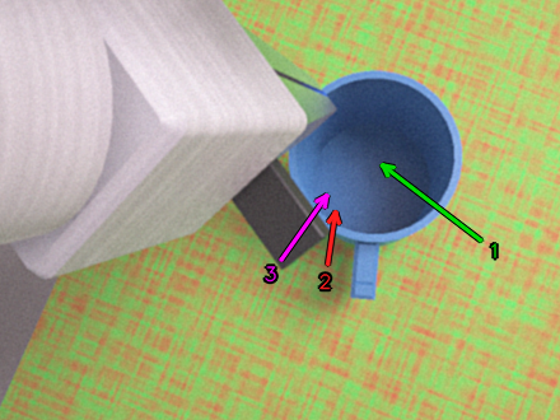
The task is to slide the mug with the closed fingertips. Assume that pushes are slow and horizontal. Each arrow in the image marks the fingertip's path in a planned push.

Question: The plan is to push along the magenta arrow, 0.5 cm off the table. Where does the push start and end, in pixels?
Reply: From (281, 259) to (326, 195)

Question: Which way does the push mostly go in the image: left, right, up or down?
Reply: up

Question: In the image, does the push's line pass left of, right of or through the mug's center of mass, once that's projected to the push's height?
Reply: Left of it

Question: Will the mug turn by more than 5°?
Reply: Yes
